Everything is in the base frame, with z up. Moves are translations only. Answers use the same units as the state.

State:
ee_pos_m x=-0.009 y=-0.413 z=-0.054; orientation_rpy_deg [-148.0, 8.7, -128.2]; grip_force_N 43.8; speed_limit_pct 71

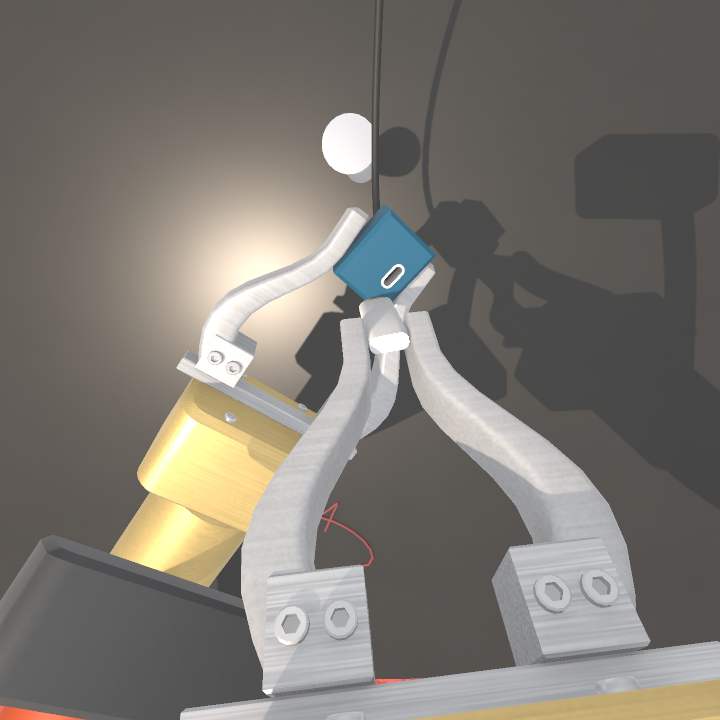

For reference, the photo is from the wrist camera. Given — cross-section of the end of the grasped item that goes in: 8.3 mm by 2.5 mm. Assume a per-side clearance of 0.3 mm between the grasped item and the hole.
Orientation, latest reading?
[-148.0, 8.7, -128.2]
